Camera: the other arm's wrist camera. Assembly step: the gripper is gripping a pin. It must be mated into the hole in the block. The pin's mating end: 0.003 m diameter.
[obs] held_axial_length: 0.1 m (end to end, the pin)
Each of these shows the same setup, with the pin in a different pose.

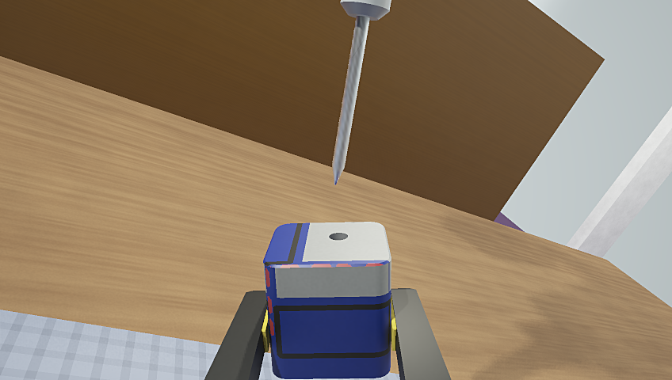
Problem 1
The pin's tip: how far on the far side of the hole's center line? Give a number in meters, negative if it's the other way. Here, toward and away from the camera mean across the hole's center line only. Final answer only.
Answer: 0.0033
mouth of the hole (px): x=338, y=236
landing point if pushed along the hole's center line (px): x=336, y=231

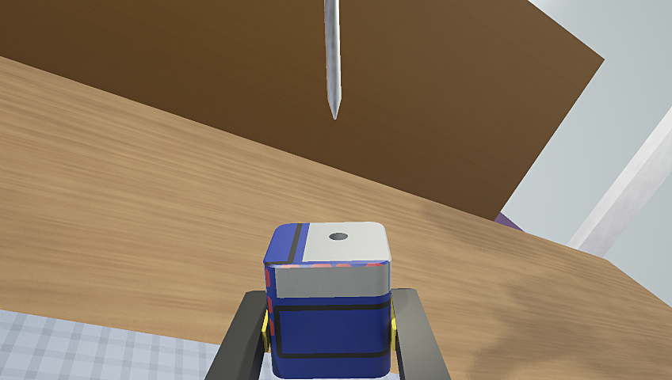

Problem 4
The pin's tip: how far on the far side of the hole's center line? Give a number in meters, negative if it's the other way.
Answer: 0.0000
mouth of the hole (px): x=338, y=236
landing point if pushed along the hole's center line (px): x=338, y=236

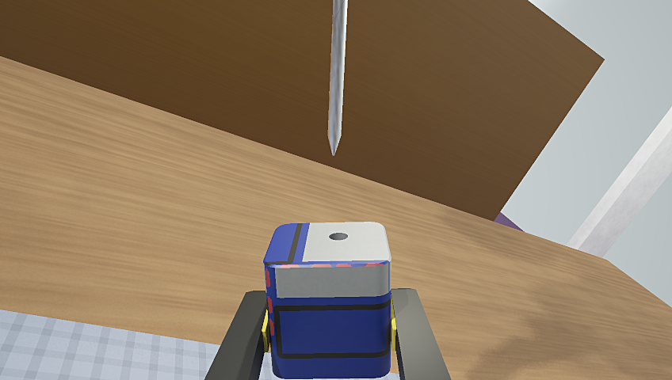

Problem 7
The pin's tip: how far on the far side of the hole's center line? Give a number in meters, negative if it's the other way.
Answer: 0.0013
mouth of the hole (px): x=338, y=236
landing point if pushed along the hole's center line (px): x=335, y=234

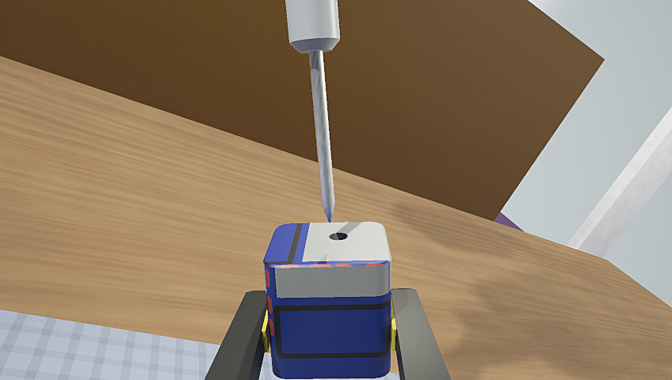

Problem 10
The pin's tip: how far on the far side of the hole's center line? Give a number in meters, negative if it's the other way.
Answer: -0.0024
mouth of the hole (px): x=338, y=236
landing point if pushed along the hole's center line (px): x=330, y=240

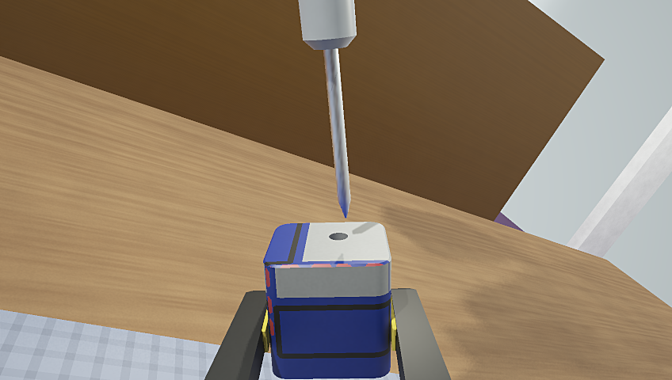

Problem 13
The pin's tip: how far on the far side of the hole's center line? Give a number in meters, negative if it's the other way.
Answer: -0.0010
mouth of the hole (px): x=338, y=236
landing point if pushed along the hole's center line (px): x=346, y=237
